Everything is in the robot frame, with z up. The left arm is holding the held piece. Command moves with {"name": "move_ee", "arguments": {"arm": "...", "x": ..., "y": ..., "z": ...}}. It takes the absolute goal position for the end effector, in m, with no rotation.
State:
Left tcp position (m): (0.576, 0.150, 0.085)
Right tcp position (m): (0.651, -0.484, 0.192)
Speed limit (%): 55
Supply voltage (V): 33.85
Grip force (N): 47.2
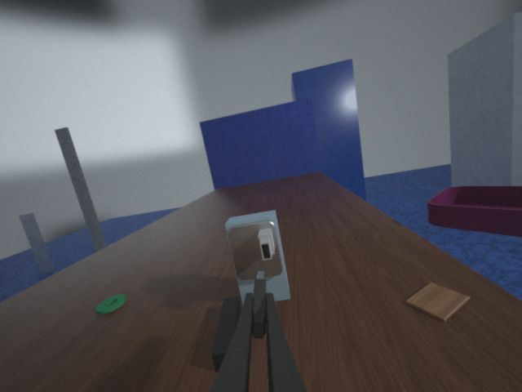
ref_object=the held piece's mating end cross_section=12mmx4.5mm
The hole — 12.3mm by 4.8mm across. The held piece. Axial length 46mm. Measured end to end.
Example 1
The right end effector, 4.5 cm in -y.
{"name": "move_ee", "arguments": {"arm": "right", "x": 0.651, "y": -0.529, "z": 0.192}}
